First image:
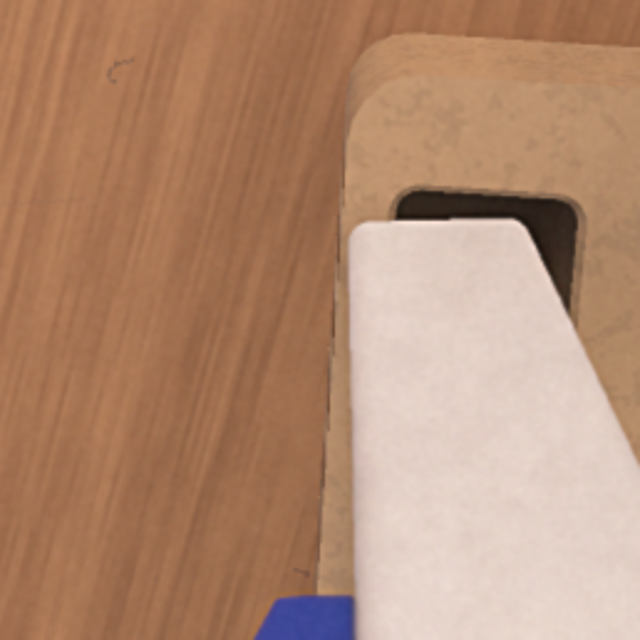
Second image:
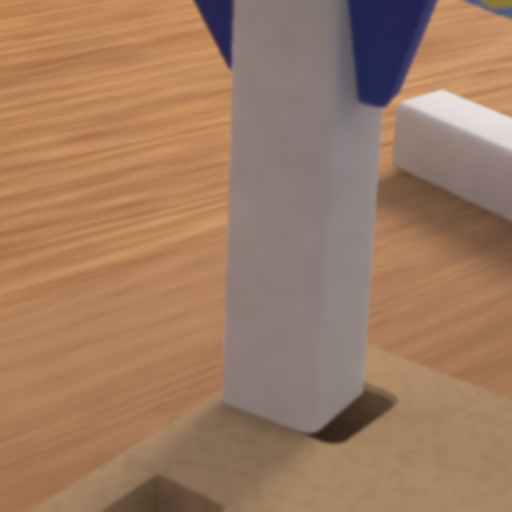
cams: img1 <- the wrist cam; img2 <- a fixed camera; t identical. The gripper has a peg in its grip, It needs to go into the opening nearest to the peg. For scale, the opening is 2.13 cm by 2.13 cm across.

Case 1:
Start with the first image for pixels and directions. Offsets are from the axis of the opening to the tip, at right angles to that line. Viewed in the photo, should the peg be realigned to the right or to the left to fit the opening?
Right
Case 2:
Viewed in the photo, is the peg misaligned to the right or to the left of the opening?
Left
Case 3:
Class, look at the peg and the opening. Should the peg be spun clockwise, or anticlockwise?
clockwise
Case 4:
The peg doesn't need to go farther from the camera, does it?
No, it doesn't.
